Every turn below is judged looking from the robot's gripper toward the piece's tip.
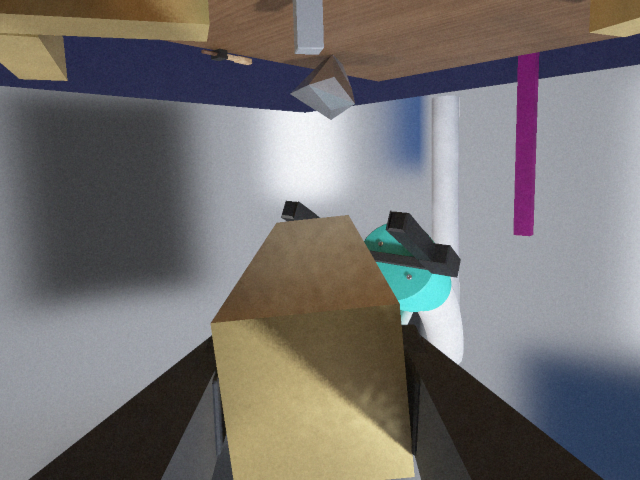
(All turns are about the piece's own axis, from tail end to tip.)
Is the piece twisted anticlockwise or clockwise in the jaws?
Anticlockwise

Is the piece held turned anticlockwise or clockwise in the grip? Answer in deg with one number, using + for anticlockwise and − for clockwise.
+6
